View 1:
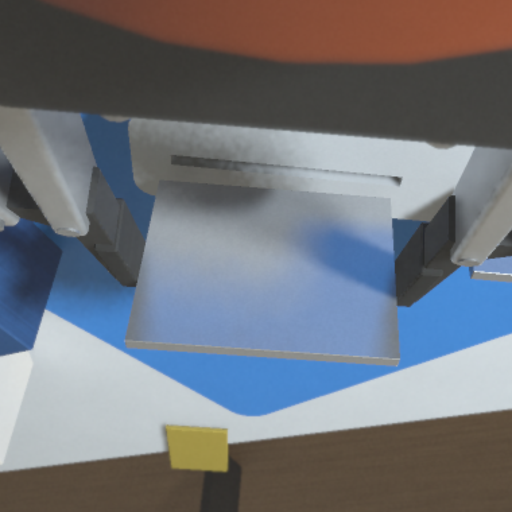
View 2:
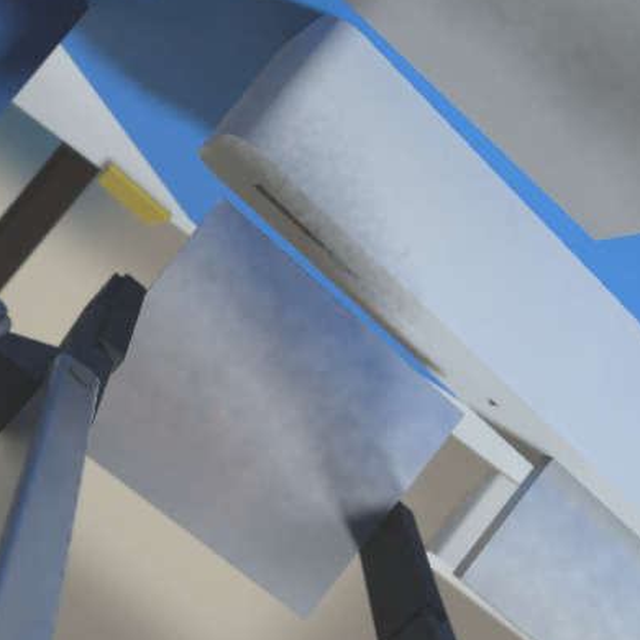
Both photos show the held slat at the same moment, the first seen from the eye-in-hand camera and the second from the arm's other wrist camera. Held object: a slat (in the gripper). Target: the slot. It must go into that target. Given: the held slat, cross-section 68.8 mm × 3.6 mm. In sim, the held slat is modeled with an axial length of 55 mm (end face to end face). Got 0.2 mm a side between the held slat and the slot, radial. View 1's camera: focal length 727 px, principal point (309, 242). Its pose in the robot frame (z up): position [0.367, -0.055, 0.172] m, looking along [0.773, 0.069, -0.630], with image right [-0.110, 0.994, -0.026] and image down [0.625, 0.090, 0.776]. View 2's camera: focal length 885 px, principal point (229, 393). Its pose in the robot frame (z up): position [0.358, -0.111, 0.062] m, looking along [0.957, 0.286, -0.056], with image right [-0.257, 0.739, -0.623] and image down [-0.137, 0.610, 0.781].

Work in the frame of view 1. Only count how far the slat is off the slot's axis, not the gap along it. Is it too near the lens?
No

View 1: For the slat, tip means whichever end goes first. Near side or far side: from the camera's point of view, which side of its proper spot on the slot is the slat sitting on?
Far side

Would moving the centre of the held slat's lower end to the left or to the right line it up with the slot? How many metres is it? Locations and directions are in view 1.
0.0030 m right

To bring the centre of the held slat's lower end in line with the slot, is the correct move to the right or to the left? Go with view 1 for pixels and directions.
right

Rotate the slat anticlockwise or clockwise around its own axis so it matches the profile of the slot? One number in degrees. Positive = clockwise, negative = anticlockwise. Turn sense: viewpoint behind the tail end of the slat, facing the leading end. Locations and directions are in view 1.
+1
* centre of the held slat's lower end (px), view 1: (275, 192)
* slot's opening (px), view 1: (287, 170)
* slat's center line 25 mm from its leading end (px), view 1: (270, 258)
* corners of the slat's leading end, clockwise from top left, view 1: (159, 179), (390, 197), (388, 205), (160, 187)
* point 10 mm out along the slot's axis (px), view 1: (285, 195)
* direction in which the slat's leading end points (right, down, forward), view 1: [0.03, -0.78, 0.63]
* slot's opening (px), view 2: (382, 301)
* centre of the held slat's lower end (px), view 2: (347, 311)
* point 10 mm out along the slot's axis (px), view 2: (351, 340)
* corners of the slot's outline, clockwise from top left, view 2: (253, 185), (259, 183), (499, 407), (489, 404)
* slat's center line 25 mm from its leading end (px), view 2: (271, 406)
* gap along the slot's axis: 0.0052 m
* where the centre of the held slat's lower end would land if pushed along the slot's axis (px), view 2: (363, 291)
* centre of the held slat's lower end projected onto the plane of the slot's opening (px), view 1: (276, 180)

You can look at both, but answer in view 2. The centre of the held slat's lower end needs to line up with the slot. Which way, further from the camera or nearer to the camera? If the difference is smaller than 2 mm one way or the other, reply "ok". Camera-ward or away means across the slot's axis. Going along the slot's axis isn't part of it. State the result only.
nearer
